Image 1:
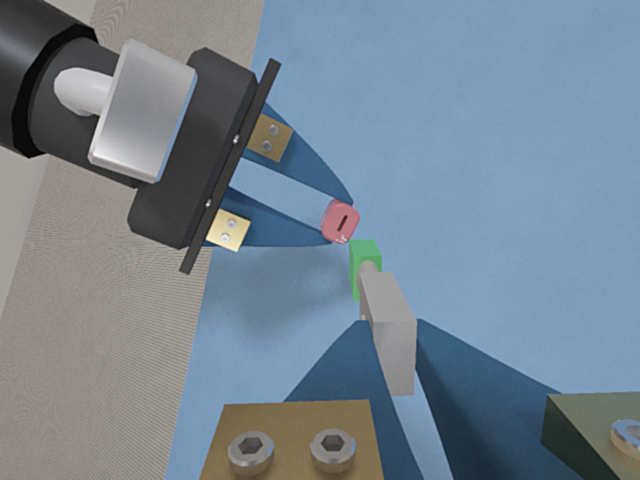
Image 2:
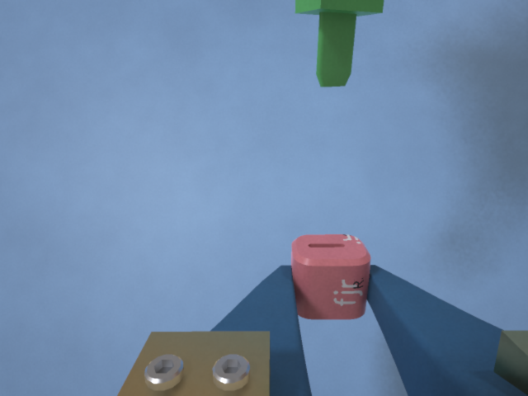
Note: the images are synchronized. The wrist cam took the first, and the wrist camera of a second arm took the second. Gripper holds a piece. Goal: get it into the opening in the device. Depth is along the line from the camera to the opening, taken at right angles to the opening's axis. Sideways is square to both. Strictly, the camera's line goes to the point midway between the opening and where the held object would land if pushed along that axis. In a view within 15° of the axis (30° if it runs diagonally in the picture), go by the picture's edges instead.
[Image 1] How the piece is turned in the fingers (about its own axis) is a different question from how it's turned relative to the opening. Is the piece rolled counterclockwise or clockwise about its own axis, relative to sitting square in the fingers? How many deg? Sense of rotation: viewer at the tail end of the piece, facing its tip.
0 degrees
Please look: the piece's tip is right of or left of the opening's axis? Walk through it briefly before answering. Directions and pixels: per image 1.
Tip at (357, 248), opening at (342, 223)
Gap along the axis ≈ 42.2 mm
Pushed straight in, it lands at (345, 224)
Its miss has a component of 1.8 px right
Scale that way ≈ 1.88 px/mm
Offset = 1.8 / 1.88 = 1.0 mm
Answer: Right
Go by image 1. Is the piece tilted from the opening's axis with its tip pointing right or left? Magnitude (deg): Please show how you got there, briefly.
Tip at (357, 248)
50 mm back along its center line: (372, 294)
If it were straight, that would be at (382, 296)
The difference has a component of 8.2 px left
At about 3.21 px/mm, that's 8.2 / 3.21 = 2.6 mm
Its tail end leans asin(2.6 / 50) = 3° that way, so its tip points right
Answer: Right, 3 degrees
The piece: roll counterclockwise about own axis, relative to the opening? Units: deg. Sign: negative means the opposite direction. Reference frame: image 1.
28
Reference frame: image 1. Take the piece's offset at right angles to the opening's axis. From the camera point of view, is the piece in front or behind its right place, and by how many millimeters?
Behind, 1.2 mm
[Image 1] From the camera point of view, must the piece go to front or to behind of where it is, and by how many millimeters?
To front, 1.2 mm
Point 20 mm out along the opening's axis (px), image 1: (347, 233)
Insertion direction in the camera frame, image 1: [-0.08, -0.27, 0.96]
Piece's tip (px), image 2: (332, 86)
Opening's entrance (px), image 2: (326, 245)
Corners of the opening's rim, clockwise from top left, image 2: (308, 243), (343, 243), (345, 247), (308, 247)
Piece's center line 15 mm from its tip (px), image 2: (338, 15)
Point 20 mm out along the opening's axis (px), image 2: (329, 176)
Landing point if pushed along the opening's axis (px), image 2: (325, 242)
